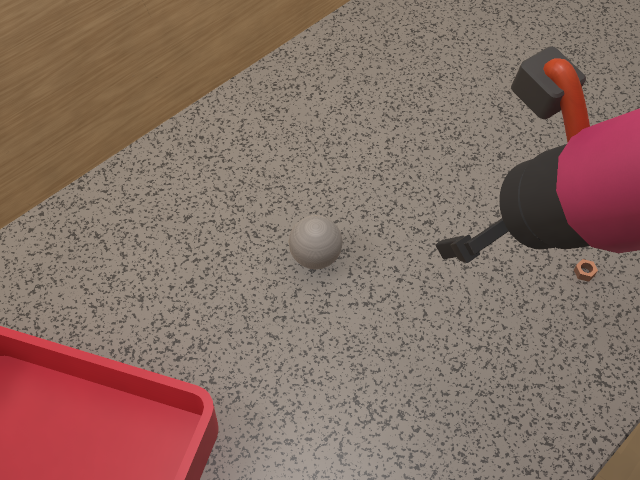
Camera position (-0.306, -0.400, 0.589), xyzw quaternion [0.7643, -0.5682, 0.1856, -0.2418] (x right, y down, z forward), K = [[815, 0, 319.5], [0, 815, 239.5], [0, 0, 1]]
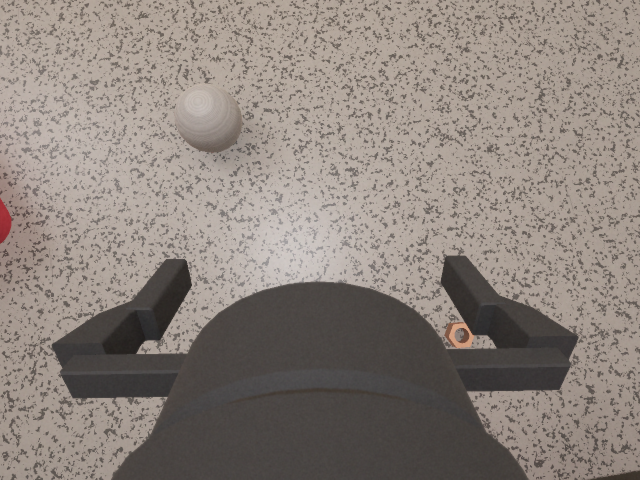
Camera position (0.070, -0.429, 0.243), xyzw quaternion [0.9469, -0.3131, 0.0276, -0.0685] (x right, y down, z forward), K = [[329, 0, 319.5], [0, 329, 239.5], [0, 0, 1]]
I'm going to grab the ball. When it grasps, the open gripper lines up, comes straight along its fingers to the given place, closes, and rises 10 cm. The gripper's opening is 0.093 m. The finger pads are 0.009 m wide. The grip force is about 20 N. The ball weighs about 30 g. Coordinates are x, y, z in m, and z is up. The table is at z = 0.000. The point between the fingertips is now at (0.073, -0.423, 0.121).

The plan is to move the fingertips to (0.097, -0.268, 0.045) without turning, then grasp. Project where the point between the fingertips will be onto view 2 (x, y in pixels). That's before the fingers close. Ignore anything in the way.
(204, 65)

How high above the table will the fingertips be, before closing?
0.045 m

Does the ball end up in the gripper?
No.

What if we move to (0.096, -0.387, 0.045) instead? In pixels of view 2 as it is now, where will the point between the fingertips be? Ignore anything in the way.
(310, 208)

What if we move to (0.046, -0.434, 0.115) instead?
(274, 338)

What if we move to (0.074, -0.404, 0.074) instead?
(295, 244)

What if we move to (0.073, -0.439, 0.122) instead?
(341, 305)

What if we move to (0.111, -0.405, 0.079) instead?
(354, 203)

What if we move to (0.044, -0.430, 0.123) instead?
(261, 334)

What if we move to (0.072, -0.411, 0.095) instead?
(297, 254)

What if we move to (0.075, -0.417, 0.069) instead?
(311, 264)
